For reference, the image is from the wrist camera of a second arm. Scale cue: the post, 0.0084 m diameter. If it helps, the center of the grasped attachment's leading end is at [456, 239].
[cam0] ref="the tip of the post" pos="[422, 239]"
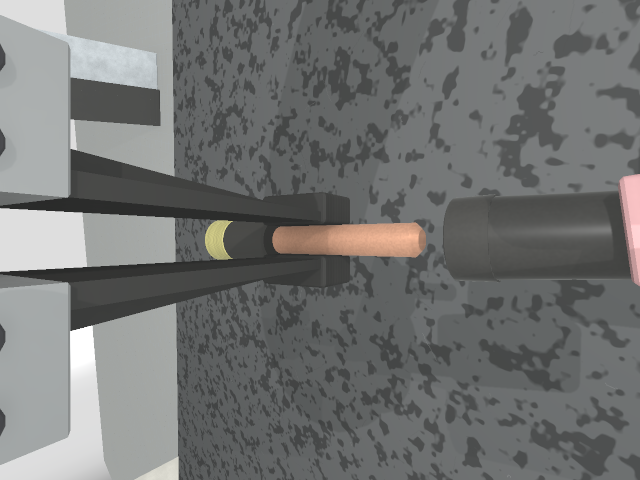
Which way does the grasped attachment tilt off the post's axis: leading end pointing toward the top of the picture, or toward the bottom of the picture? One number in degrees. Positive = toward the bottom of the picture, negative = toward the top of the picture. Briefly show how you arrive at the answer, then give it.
Leading end at [456, 239]
20 mm back along its center line: [564, 236]
If it were straight, that would be at [564, 239]
The difference has a component of 2.6 px toward the top of the picture
At about 5.29 px/mm, that's 2.6 / 5.29 = 0.5 mm
Its rear end leans asin(0.5 / 20) = 1° that way, so its leading end points toward the bottom of the picture
Answer: 1

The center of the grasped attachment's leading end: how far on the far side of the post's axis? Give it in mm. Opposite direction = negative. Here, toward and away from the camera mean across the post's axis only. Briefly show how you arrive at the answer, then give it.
Leading end at [456, 239], post at [422, 239]
Gap along the axis ≈ 8.4 mm
Pushed straight on, it lands at [419, 239]
Its miss has a component of 2.7 px to the near side
Scale that way ≈ 1.6 px/mm
Offset = 2.7 / 1.6 = 1.7 mm
Answer: -1.7

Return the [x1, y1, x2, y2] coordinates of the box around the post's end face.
[418, 229, 426, 250]

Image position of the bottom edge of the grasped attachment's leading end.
[457, 280]

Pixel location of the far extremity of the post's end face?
[426, 239]

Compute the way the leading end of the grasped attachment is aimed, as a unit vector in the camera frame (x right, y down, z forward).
[-0.80, 0.02, 0.60]

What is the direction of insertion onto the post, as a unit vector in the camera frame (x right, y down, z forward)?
[-0.80, 0.00, 0.60]
